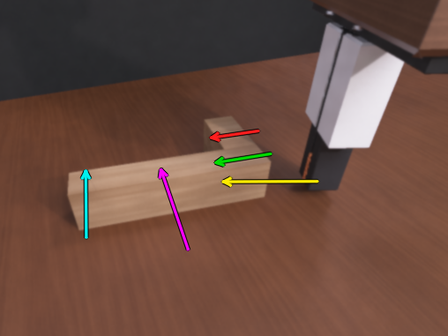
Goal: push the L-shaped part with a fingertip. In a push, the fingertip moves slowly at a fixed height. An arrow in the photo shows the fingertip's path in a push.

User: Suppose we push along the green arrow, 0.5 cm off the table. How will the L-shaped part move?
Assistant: It slides, and turns counterclockwise by about 10° (seen from above).
